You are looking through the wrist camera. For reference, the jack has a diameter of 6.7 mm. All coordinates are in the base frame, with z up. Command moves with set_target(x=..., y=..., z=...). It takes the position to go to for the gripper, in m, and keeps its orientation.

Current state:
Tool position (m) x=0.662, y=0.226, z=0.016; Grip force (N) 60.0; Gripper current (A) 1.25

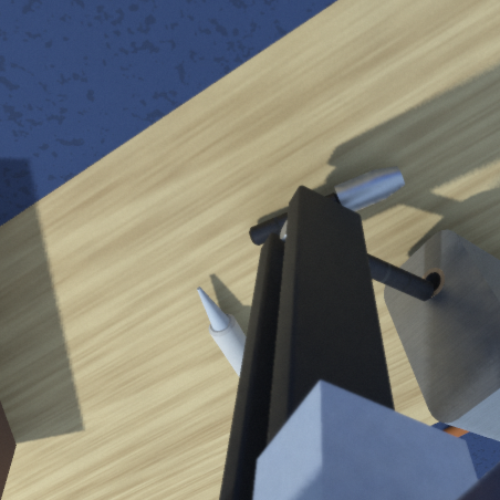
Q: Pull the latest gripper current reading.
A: 1.25 A
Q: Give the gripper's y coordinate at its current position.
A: 0.226 m
